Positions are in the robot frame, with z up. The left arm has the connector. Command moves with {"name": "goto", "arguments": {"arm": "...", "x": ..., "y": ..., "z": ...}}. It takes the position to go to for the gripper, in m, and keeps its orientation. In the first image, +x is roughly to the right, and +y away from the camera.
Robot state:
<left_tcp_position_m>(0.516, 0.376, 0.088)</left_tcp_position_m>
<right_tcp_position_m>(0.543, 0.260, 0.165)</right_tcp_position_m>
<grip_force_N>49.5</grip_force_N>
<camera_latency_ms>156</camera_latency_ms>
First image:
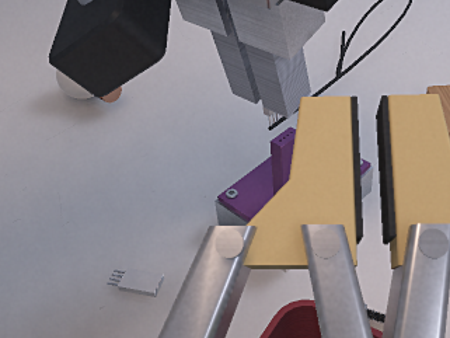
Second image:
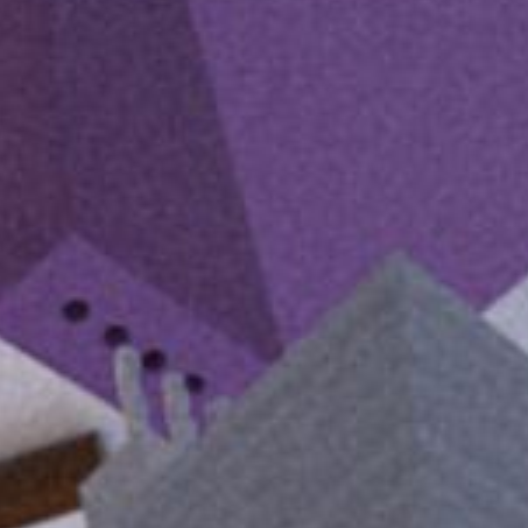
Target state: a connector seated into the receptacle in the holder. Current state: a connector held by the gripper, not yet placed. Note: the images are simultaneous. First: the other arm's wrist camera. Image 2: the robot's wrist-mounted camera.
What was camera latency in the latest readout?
156 ms
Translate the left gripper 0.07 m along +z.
{"name": "goto", "arguments": {"arm": "left", "x": 0.516, "y": 0.376, "z": 0.158}}
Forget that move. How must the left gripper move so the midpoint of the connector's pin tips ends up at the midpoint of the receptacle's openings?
{"name": "goto", "arguments": {"arm": "left", "x": 0.521, "y": 0.375, "z": 0.080}}
